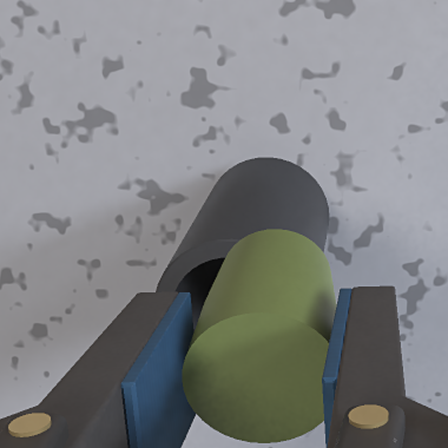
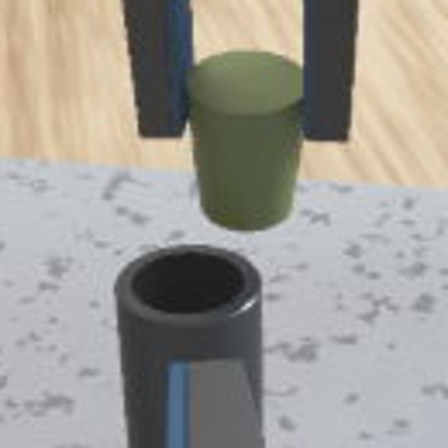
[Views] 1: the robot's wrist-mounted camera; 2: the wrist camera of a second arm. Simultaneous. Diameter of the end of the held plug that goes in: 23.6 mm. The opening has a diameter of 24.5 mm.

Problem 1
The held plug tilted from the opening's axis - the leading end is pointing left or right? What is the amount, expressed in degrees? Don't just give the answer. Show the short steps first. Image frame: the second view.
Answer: Leading end at (246, 203)
30 mm back along its center line: (247, 86)
If it were straight, that would be at (243, 77)
The difference has a component of 2.8 px right
At about 4.88 px/mm, that's 2.8 / 4.88 = 0.6 mm
Its back end leans asin(0.6 / 30) = 1° that way, so its leading end points left
Final answer: left, 1 degree
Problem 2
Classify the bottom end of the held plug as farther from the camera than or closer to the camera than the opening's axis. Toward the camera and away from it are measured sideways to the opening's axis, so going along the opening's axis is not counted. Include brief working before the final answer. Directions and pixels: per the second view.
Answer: The second view: leading end at (246, 203), opening at (187, 282)
The first view: leading end at (276, 277), opening at (232, 313)
Let g be the gap along the axis, d the offset away from the second view's camera, and s the offset to the right in the second view
s ≈ 13.4 mm
In the second view it looks 16.5 mm out along the axis: 0.84 g + 0.55 d - 0.02 s = 16.5
In the first view it looks -8.9 mm out along the axis: 0.46 g - 0.75 d - 0.47 s = -8.9
Solving: g = 12.6 mm, d = 11.2 mm
Final answer: farther
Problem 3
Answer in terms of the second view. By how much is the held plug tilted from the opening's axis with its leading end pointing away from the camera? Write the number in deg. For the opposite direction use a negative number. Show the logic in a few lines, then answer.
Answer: Leading end at (246, 203)
30 mm back along its center line: (247, 86)
If it were straight, that would be at (243, 77)
The difference has a component of 7.9 px closer to the camera
At about 2.02 px/mm, that's 7.9 / 2.02 = 3.9 mm
Its back end leans asin(3.9 / 30) = 7° that way, so its leading end points farther from the camera
Final answer: 7
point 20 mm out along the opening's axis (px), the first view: (214, 360)
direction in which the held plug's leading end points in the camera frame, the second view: [0.03, 0.79, 0.61]
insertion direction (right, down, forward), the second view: [0.05, 0.86, 0.50]
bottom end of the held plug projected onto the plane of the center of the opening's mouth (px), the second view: (247, 252)
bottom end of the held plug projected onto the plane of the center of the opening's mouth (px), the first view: (284, 251)
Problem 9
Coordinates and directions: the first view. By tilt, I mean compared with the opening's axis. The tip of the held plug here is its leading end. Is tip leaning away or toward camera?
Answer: toward
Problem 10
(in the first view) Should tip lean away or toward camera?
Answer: away
